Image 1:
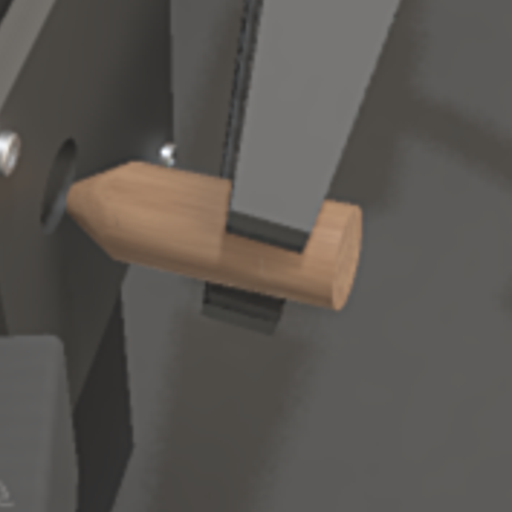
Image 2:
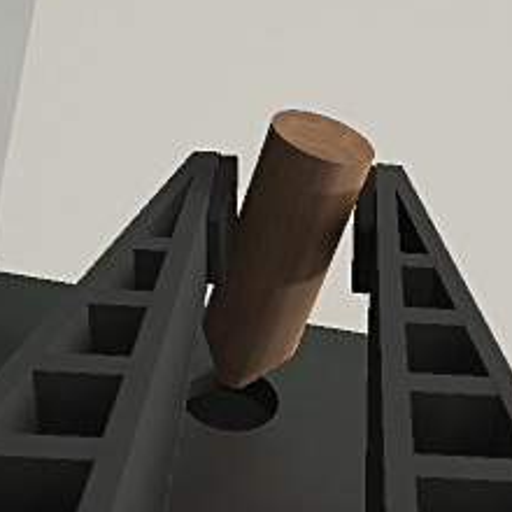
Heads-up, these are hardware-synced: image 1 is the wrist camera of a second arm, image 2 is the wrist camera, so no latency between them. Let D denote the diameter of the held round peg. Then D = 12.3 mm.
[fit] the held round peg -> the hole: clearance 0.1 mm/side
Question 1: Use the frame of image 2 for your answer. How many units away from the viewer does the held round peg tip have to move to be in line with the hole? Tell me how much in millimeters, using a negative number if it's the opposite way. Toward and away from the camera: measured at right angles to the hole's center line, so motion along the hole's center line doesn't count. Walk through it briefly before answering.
Image 2: tip at [232, 377], hole at [230, 397]
Image 1: tip at [73, 198], hole at [59, 186]
Let g be the gap along the axis, d the offset away from image 2's camera, and s the offset to the right in image 2
s ≈ -0.2 mm
In image 2 it looks 2.5 mm out along the axis: 0.76 g + 0.65 d = 2.5
In image 1 it looks 2.1 mm out along the axis: 0.97 g - 0.14 d - 0.22 s = 2.1
Solving: g = 2.3 mm, d = 1.2 mm
Answer: -1.2

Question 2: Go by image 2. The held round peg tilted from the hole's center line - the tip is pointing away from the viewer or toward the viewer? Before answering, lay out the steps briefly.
If it were straight, the held round peg would be seen about 51° from end-on
It's seen about 54° from end-on
Its back end leans 54 - 51 = 3° away from the viewer, so its tip points toward the viewer
Answer: toward

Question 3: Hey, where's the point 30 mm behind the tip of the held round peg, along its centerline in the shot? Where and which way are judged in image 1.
[302, 248]

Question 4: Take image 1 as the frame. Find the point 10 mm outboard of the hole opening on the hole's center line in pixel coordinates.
[134, 205]

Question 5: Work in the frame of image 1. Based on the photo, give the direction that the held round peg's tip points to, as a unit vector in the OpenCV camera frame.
[-0.93, -0.15, 0.34]

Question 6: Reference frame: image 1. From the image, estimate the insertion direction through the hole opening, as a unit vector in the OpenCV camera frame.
[-0.96, -0.21, 0.20]

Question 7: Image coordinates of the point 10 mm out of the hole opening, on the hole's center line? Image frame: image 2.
[242, 335]

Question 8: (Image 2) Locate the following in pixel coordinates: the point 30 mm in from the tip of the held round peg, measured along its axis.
[308, 178]

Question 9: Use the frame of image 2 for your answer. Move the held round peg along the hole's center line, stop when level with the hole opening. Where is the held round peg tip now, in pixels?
[229, 391]

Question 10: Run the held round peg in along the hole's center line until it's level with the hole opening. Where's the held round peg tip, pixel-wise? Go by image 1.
[56, 194]
